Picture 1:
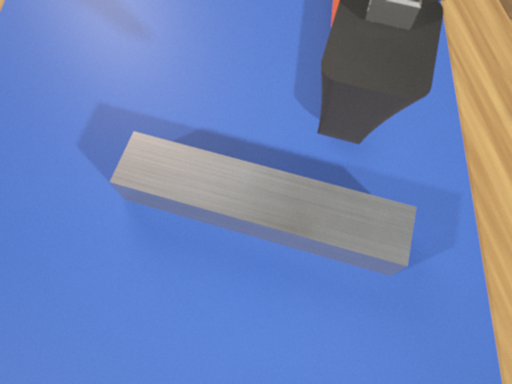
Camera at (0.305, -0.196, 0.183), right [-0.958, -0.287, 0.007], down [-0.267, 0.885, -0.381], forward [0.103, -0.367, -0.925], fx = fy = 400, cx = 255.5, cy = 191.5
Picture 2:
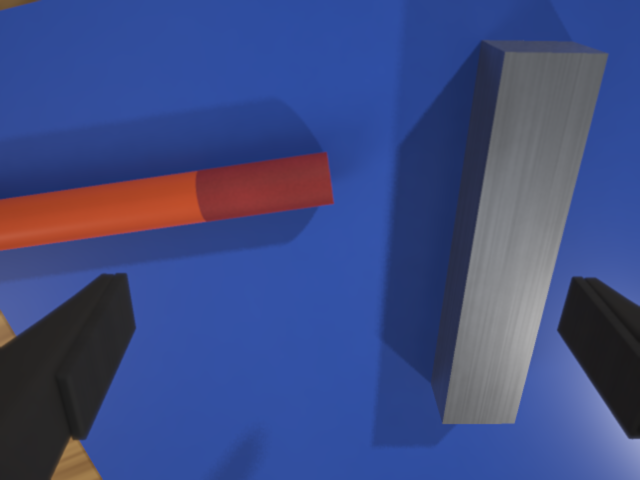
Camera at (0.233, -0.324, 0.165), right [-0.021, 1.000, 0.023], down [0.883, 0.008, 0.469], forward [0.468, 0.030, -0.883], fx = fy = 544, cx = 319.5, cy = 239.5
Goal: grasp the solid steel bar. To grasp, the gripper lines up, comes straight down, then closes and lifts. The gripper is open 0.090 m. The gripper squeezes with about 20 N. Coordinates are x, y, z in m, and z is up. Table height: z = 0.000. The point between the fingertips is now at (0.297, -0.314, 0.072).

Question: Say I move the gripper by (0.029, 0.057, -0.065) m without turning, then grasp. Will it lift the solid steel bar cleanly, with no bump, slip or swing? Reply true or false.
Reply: true

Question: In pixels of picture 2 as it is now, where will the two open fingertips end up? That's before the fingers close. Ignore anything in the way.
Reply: (366, 264) and (627, 266)

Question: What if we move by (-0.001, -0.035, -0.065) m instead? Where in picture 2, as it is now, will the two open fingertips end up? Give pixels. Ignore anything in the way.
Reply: (77, 178) and (367, 182)

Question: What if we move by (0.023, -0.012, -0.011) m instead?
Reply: (106, 356) and (474, 357)
